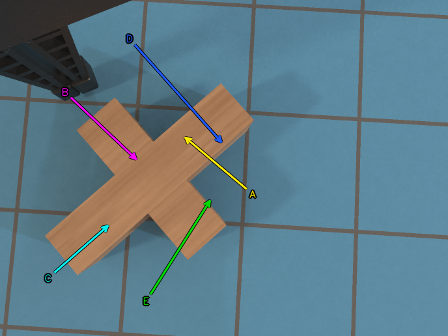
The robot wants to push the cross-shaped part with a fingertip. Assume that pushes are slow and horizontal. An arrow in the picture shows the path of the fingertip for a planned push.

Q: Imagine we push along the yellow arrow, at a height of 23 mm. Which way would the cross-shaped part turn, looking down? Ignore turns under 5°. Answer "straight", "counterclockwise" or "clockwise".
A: counterclockwise
